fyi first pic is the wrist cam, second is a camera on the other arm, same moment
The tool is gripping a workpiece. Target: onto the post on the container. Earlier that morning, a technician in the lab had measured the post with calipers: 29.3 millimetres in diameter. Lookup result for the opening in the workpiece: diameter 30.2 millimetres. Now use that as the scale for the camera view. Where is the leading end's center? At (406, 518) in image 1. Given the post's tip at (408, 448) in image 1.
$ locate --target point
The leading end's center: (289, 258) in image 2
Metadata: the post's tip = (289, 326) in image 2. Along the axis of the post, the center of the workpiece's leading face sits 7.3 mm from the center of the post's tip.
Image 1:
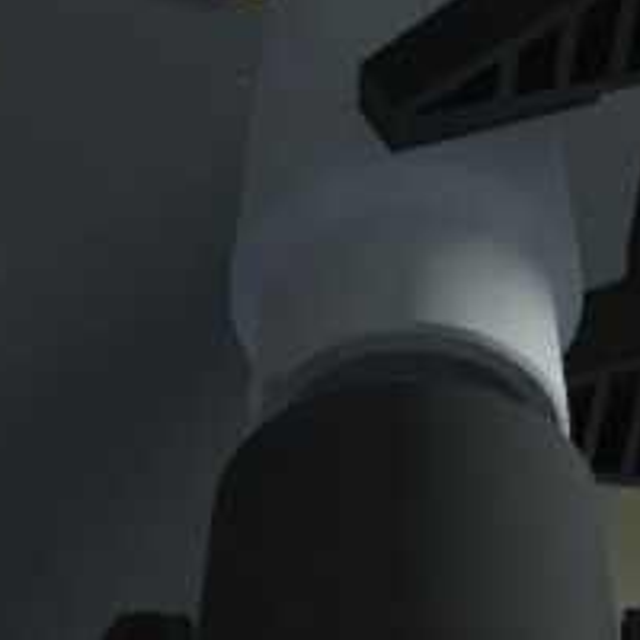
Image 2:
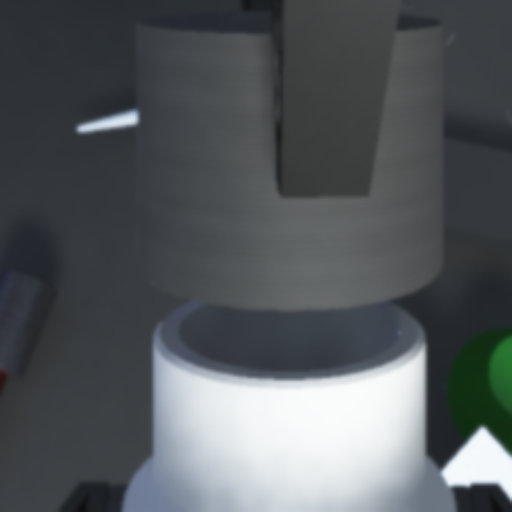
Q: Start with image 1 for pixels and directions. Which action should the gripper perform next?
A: It's lined up and straight, so slide it straight on.
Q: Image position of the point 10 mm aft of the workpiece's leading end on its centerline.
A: (407, 626)
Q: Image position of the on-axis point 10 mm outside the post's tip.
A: (409, 546)
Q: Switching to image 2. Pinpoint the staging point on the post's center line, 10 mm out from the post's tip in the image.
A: (289, 234)
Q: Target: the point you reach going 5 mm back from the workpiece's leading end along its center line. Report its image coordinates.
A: (289, 212)
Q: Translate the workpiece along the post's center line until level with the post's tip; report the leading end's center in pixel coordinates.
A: (289, 326)
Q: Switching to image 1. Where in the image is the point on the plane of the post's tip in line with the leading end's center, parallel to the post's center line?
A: (406, 448)
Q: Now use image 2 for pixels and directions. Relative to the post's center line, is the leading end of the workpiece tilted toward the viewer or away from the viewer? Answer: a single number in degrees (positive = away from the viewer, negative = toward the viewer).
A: 0
